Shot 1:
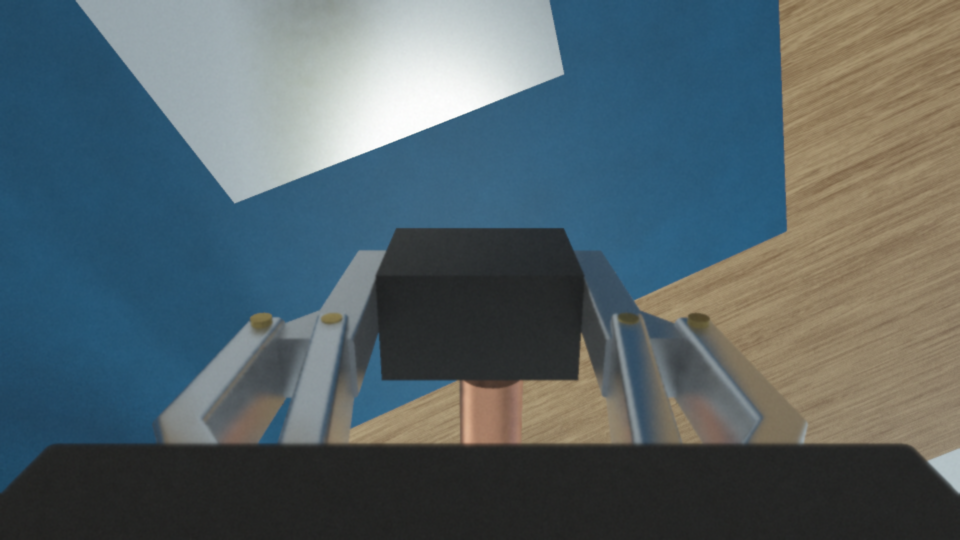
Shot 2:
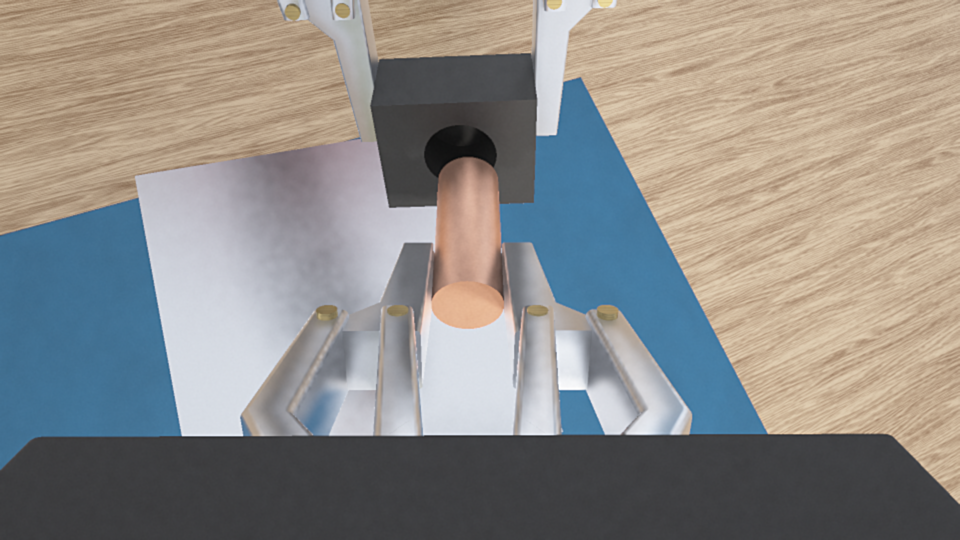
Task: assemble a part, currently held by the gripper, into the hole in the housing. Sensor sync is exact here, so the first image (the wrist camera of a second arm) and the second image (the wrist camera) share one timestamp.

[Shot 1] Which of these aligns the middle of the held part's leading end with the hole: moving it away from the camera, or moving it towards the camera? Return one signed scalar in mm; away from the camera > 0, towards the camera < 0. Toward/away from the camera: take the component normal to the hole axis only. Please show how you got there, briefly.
Shot 1: tip at (491, 372), hole at (483, 345)
Shot 2: tip at (468, 182), hole at (460, 156)
Let g be the gap along the axis, d the offset away from shot 1's camera, and s the offset to the right in shot 1
s ≈ 2.5 mm
In shot 1 it looks 8.2 mm out along the axis: 0.89 g - 0.45 d = 8.2
In shot 2 it looks 8.4 mm out along the axis: 0.59 g + 0.8 d - 0.07 s = 8.4
Solving: g = 10.7 mm, d = 2.9 mm
=> -2.9

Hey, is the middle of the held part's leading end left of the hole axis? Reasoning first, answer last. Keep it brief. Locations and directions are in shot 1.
Tip at (491, 372), hole at (483, 345)
Gap along the axis ≈ 10.7 mm
Pushed straight in, it lands at (491, 341)
Its miss has a component of 8.2 px right
Scale that way ≈ 3.31 px/mm
Offset = 8.2 / 3.31 = 2.5 mm
=> No

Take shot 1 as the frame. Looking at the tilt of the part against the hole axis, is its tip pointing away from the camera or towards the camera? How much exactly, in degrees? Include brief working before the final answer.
Tip at (491, 372)
20 mm back along its center line: (490, 427)
If it were straight, that would be at (490, 427)
The difference has a component of 0.3 px towards the camera
At about 1.8 px/mm, that's 0.3 / 1.8 = 0.2 mm
Its back end leans asin(0.2 / 20) = 1° that way, so its tip points away from the camera
=> 1 deg away
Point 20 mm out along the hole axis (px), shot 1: (483, 403)
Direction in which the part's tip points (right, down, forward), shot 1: [0.00, -0.94, -0.34]
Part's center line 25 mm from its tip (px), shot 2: (468, 233)
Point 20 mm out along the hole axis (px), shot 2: (459, 193)
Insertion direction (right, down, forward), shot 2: [-0.01, -0.72, 0.69]
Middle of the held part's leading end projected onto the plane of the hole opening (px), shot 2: (468, 162)

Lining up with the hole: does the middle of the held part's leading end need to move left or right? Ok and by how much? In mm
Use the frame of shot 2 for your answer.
2.7 mm left
